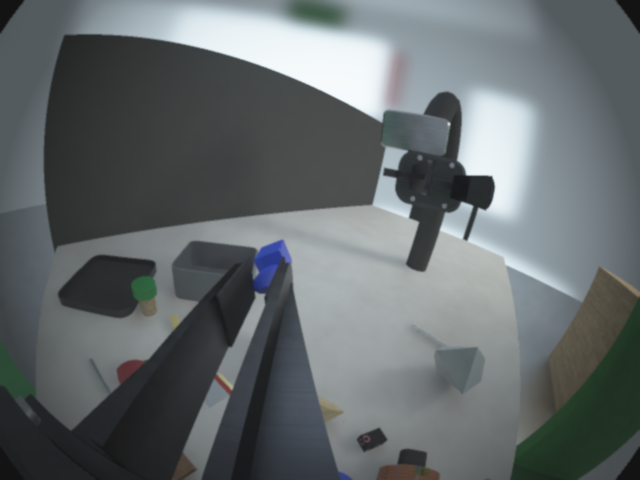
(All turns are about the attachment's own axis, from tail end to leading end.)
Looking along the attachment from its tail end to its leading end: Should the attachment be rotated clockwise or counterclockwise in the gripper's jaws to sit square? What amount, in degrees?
clockwise, 19.0°
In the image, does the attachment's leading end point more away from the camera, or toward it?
away
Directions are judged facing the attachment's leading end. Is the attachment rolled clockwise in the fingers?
yes
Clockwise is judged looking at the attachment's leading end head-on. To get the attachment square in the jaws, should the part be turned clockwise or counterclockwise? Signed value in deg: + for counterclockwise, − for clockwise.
19.0
